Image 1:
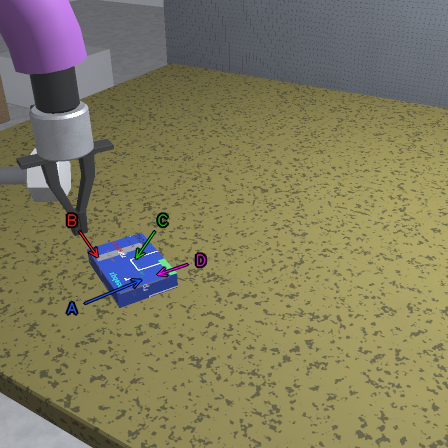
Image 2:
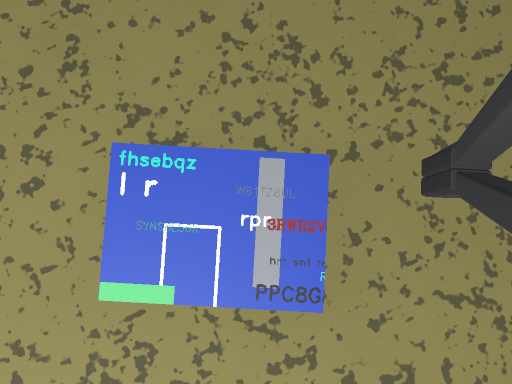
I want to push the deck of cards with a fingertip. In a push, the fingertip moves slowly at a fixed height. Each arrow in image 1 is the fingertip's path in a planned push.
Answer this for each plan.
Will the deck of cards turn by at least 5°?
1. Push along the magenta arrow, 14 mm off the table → Yes.
